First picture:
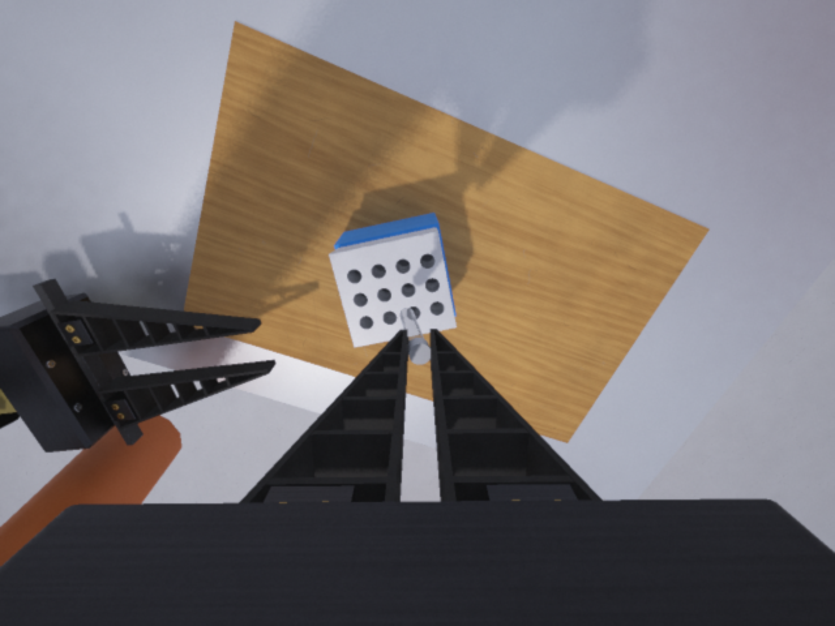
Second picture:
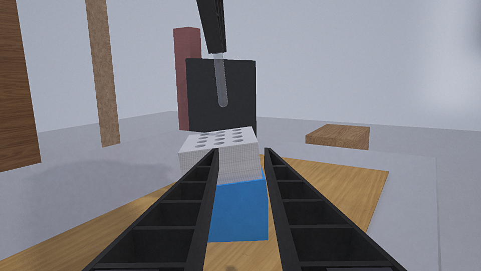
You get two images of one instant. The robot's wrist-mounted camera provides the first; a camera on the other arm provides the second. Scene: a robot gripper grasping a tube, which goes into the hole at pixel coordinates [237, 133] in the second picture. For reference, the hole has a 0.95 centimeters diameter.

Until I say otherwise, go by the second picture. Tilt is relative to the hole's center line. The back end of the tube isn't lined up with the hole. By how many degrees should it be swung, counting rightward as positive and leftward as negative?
-2°

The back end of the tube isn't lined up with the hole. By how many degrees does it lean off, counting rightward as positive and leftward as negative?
+2°

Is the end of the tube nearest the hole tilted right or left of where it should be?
left

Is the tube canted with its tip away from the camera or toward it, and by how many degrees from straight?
Tip toward the camera, 7°

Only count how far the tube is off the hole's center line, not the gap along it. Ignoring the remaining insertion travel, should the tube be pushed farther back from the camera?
Yes.

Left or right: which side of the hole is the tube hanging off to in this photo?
left
